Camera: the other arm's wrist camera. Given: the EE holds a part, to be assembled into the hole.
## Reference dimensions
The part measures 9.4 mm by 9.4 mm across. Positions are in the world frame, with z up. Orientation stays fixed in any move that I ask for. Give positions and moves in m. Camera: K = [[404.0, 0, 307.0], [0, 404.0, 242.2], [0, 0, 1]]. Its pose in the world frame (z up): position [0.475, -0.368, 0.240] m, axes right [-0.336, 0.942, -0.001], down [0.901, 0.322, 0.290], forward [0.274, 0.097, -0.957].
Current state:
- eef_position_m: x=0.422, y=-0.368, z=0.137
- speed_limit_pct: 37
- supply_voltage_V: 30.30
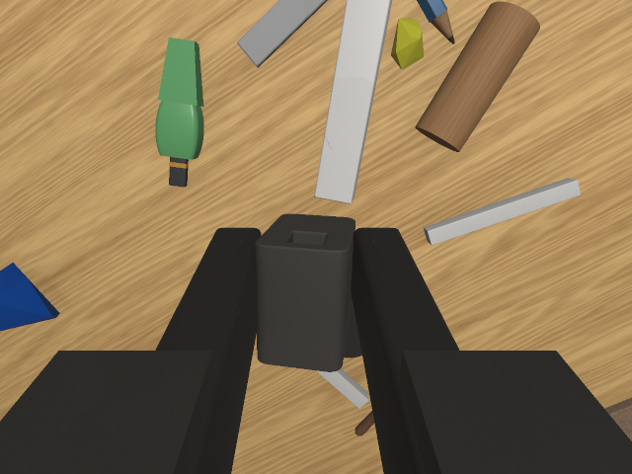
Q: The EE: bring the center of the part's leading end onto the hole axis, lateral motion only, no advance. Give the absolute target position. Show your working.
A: Now at x=0.422, y=-0.368, z=0.137
Move by x=0.002, y=-0.006, z=-0.001
x: 0.422 + 0.002 = 0.424
y: -0.368 - 0.006 = -0.374
z: 0.137 - 0.001 = 0.136
So: x=0.424, y=-0.374, z=0.136
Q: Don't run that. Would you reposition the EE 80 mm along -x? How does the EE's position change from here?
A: x=-0.080, y=0.000, z=0.000
